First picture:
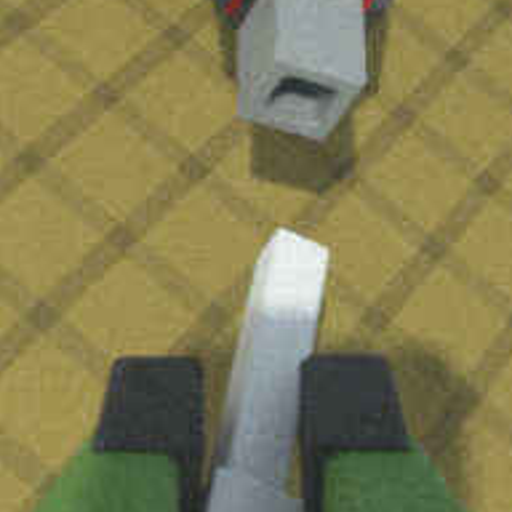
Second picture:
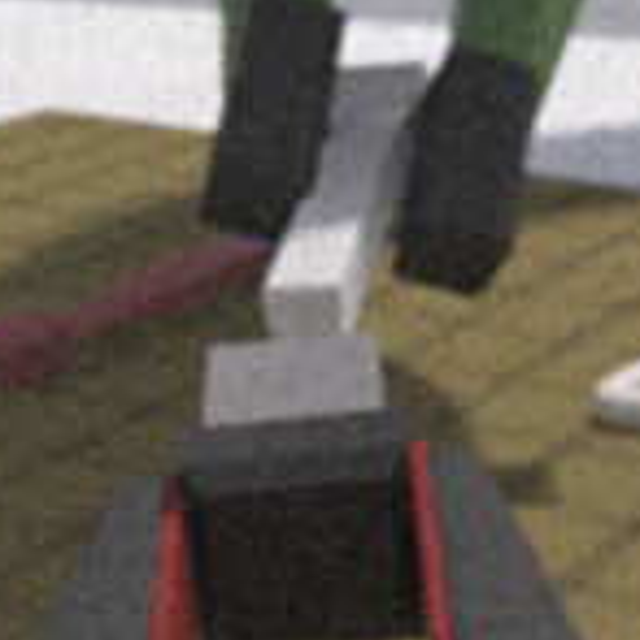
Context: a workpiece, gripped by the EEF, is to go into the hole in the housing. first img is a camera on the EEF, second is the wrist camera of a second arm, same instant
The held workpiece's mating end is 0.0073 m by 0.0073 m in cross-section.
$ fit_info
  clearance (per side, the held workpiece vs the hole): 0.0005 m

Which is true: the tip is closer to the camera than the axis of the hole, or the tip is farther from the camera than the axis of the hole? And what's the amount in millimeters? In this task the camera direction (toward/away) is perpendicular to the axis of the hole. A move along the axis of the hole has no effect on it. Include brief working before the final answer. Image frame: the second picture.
The second picture: tip at [303, 321], hole at [301, 411]
The first picture: tip at [293, 253], hole at [300, 102]
Let g be the gap along the axis, d the offset away from the second picture's camera, and s the offset to the right in the second picture
s ≈ 0.4 mm
In the second picture it looks 8.5 mm out along the axis: 0.43 g - 0.91 d = 8.5
In the first picture it looks 19.0 mm out along the axis: 0.75 g + 0.62 d - 0.23 s = 19.0
Solving: g = 23.9 mm, d = 1.9 mm
So: 1.9 mm farther
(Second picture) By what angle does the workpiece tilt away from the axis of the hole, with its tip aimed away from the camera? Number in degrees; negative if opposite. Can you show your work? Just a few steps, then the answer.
Tip at [303, 321]
50 mm back along its center line: [383, 117]
If it were straight, that would be at [299, 158]
The difference has a component of 41.8 px closer to the camera
At about 8.34 px/mm, that's 41.8 / 8.34 = 5.0 mm
Its back end leans asin(5.0 / 50) = 6° that way, so its tip points farther from the camera
So: 6
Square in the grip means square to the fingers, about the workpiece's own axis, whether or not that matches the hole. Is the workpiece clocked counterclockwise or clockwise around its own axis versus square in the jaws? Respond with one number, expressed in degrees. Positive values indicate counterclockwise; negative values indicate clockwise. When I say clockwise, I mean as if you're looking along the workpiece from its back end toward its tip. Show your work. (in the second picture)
Across its tip, its midline runs from [271, 322] to [336, 319]
Square in the fingers, that would run from [272, 309] to [335, 332]
So it's rolled about 25° clockwise
So: -25
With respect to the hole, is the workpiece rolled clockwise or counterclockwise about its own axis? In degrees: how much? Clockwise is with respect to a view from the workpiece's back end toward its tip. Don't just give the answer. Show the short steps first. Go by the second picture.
Across its tip, its midline runs from [271, 322] to [336, 319]
Matched to the hole, that would run from [271, 321] to [336, 320]
So it's rolled about 1° clockwise
So: 1 deg clockwise
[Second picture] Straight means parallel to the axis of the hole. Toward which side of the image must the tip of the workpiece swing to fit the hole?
Right
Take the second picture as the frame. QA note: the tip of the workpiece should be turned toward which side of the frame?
Right
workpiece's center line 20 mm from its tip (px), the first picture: [268, 374]
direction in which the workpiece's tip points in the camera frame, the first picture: [0.17, -0.72, 0.67]
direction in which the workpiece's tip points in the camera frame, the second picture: [-0.19, 0.55, -0.81]
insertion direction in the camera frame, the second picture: [0.00, 0.47, -0.88]
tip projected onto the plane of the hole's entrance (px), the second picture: [307, 431]
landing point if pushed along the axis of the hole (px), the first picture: [292, 109]
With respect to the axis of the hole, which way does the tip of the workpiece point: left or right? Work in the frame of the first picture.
right
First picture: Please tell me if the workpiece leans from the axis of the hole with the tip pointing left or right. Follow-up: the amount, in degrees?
9 deg right
